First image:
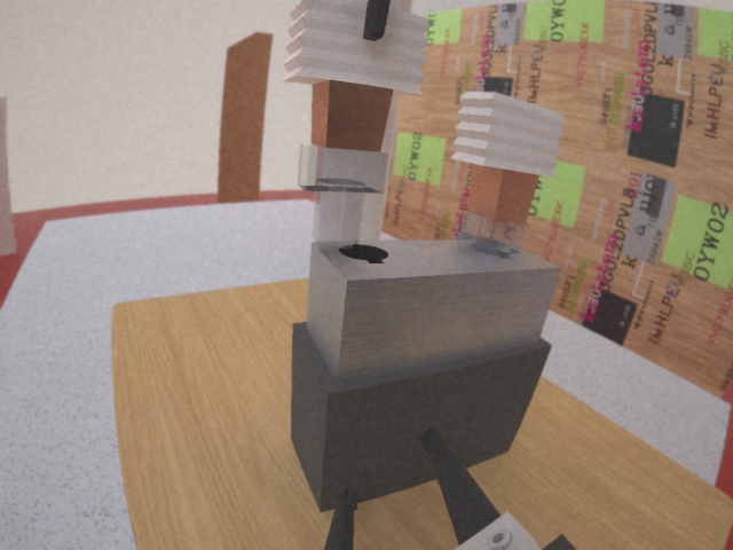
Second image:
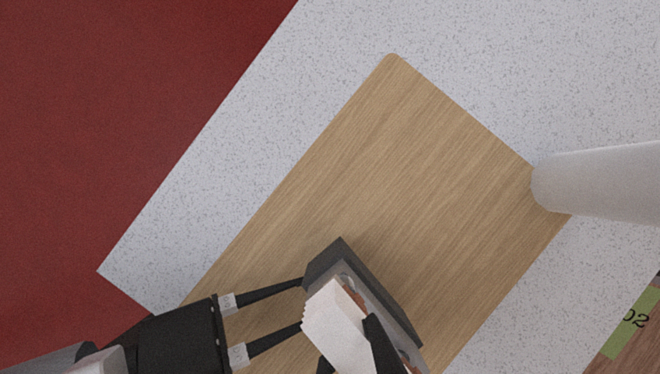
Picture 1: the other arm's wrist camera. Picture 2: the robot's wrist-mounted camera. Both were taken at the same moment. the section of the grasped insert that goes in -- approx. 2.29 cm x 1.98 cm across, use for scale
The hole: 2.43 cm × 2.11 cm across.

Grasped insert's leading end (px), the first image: (335, 239)
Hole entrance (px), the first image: (363, 252)
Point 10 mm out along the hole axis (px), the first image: (366, 228)
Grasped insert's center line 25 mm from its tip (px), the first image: (341, 180)
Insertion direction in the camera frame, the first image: [-0.11, 0.93, 0.36]
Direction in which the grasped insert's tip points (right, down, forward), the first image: [-0.11, 0.93, 0.36]
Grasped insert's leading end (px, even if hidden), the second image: (342, 285)
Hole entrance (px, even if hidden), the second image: (343, 299)
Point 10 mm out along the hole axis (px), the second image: (344, 303)
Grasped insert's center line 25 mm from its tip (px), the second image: (343, 297)
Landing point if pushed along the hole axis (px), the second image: (342, 284)
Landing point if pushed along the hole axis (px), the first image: (334, 247)
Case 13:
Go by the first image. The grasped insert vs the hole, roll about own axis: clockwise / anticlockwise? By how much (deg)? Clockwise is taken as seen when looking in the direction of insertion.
0 degrees
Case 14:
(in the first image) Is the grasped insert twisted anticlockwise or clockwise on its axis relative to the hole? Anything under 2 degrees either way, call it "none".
none
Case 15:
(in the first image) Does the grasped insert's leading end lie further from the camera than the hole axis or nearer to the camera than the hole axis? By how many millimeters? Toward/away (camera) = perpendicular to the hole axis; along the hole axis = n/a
2 mm further
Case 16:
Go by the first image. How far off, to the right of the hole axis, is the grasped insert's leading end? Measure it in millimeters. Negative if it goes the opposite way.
-12
